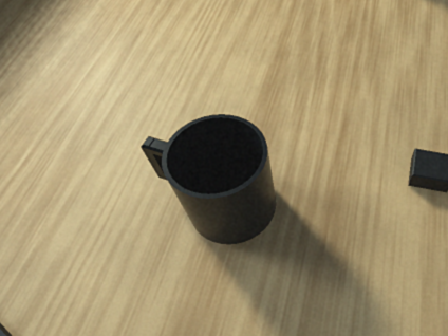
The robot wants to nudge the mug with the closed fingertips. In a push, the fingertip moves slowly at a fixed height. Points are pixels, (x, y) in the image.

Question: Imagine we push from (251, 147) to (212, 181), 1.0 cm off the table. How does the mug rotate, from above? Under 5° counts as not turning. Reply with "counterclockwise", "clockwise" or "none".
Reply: counterclockwise
